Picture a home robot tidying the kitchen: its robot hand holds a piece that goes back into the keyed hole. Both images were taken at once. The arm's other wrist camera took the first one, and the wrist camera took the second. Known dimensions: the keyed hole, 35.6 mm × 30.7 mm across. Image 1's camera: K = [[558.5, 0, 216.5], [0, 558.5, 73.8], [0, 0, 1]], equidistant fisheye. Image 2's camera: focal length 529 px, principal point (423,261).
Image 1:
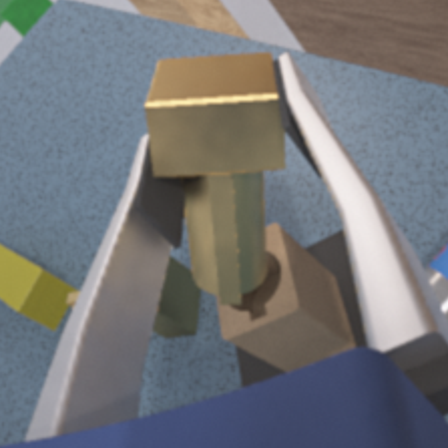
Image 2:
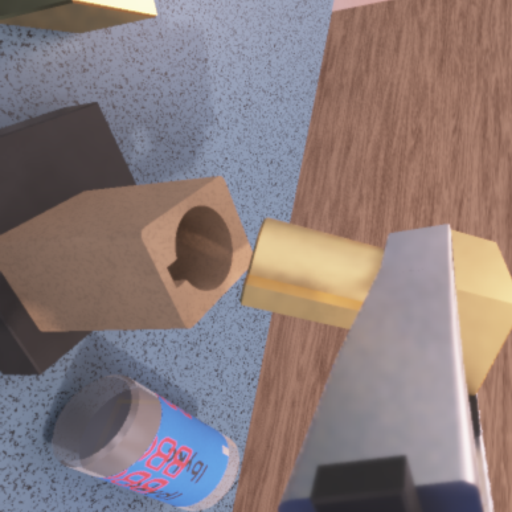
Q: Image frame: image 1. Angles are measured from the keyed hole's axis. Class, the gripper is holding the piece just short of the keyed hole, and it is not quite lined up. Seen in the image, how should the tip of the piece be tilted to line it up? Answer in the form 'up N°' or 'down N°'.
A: up 35°
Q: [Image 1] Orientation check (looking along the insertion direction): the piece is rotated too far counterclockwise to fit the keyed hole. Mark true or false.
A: False
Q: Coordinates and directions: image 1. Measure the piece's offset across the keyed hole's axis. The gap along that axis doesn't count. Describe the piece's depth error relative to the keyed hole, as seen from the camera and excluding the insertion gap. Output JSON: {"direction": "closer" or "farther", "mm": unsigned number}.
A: {"direction": "closer", "mm": 7.4}
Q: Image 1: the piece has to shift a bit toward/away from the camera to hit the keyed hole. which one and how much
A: away, 7.4 mm
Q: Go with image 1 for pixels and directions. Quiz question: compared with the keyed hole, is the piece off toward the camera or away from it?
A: Toward it
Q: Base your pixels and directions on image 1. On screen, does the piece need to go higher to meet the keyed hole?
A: Yes
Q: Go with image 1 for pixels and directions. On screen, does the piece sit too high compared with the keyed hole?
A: No
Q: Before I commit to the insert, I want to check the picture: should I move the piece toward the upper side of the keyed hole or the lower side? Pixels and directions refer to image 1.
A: Move it toward the upper side in the picture.
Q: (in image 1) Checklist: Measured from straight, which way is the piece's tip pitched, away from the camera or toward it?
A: The tip is pitched 4° away from the camera.
